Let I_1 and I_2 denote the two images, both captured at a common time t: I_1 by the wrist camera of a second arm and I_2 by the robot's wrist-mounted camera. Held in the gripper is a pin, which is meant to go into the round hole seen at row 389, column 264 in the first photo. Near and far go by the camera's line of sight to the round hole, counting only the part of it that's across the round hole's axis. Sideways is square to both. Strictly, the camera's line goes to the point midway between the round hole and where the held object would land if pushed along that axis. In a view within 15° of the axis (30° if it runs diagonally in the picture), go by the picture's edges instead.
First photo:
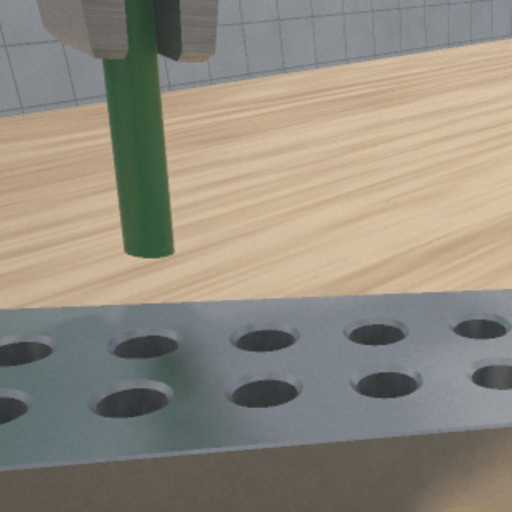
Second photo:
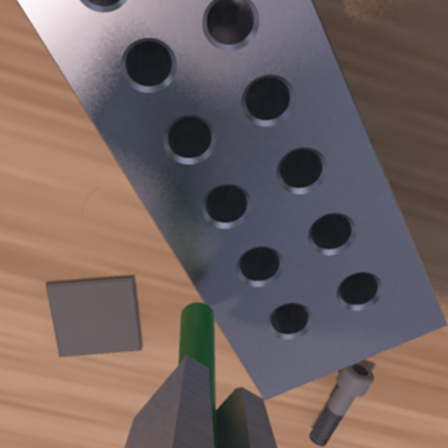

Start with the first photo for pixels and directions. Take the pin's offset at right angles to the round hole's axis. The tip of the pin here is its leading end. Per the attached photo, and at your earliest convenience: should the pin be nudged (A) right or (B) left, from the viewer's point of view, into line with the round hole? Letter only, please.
A

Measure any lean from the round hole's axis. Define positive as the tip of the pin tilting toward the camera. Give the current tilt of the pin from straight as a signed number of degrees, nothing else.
2

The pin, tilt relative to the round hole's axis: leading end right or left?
Left

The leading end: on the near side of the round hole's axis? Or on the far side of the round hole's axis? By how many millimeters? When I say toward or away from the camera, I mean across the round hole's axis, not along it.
Far side, 36.1 mm
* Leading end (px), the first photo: [149, 250]
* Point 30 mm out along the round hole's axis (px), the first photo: [234, 187]
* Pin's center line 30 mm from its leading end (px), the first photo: [130, 57]
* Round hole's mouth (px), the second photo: [302, 171]
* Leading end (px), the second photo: [197, 316]
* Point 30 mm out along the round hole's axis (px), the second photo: [331, 243]
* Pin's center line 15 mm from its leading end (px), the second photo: [197, 355]
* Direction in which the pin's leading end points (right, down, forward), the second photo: [0.03, -0.50, 0.87]
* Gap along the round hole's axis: 9.0 mm
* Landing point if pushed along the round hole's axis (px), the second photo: [195, 294]
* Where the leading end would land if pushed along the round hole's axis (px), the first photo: [159, 300]
